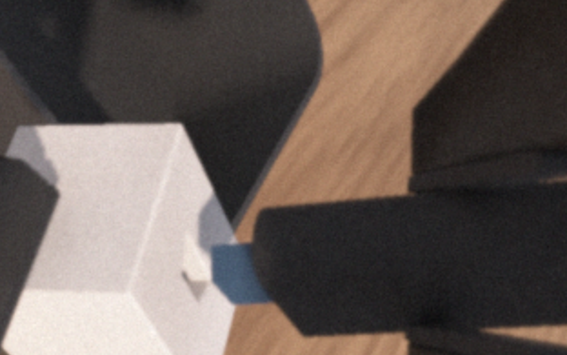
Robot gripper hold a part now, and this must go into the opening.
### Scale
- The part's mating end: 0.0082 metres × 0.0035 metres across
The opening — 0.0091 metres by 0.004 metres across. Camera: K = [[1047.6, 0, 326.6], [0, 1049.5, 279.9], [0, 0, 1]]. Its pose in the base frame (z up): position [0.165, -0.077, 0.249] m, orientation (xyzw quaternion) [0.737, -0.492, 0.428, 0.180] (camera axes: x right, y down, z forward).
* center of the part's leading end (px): (224, 279)
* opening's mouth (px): (195, 273)
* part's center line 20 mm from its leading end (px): (406, 266)
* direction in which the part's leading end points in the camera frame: [-0.94, 0.06, 0.35]
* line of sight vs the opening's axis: 67°
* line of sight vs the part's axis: 64°
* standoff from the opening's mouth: 4.8 mm
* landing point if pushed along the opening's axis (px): (181, 278)
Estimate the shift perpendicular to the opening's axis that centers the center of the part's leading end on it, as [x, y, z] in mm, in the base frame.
[2.3, -2.9, -1.2]
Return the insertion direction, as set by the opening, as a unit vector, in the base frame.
[0.00, 0.38, -0.93]
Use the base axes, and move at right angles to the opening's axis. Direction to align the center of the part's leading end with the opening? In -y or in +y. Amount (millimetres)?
2.9 mm -y
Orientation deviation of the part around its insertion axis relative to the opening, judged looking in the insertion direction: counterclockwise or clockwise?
counterclockwise
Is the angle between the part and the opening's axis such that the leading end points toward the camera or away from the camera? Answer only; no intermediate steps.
away
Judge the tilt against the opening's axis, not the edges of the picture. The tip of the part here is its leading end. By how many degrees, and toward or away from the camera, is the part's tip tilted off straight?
5 degrees, away from the camera.
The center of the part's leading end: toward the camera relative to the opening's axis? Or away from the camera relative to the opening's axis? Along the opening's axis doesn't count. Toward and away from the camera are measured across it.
toward
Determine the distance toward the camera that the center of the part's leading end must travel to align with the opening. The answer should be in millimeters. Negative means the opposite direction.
-3.9
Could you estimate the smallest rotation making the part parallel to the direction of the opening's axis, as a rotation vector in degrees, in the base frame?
[7, -2, -1]
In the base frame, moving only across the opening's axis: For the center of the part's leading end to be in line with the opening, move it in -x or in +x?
+x
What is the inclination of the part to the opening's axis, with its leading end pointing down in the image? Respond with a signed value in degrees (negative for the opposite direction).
5
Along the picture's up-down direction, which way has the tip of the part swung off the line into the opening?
Downward
